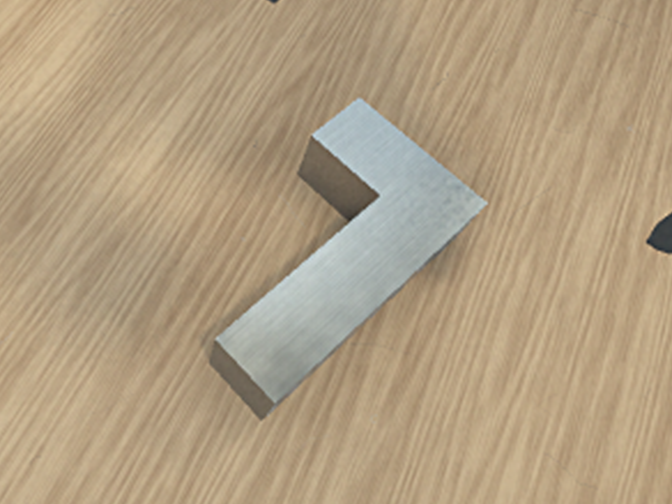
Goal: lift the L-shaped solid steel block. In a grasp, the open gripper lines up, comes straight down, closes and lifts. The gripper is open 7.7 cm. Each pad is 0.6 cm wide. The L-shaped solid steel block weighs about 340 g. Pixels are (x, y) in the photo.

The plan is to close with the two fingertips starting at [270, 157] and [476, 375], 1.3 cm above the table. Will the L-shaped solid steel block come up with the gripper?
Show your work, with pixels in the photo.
Way in: clear.
The fingers overlap it by 0.8 cm from their tips.
Width at the pads: 1.9 cm
Once gripped, the pads press on it head-on.
Weight: about 340 g
Center of mass: [351, 252], 0.6 cm horizontally from the middle of where it's gripped
The pads can hold that.
Answer: Yes.
